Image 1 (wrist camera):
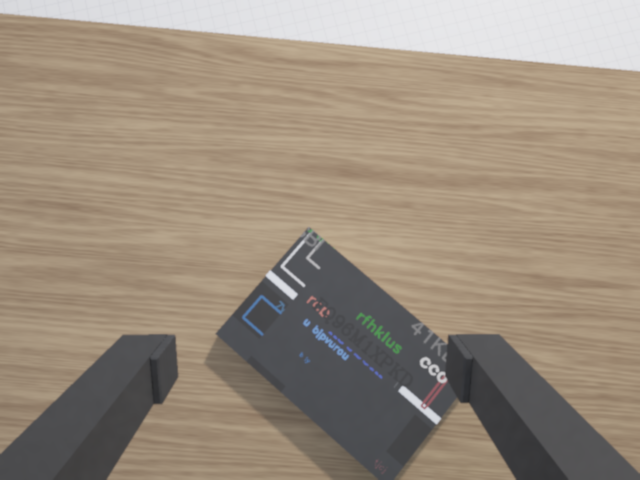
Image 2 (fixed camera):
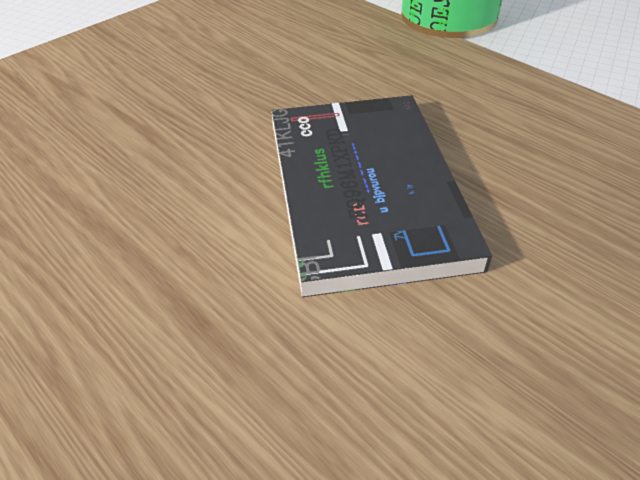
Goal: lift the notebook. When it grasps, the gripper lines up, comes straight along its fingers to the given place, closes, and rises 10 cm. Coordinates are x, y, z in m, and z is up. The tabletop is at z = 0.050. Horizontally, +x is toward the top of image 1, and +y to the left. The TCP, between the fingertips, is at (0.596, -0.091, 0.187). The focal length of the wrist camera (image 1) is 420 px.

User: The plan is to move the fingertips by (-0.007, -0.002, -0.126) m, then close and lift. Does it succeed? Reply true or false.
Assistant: false

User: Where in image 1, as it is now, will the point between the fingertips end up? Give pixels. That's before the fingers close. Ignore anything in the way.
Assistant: (316, 338)
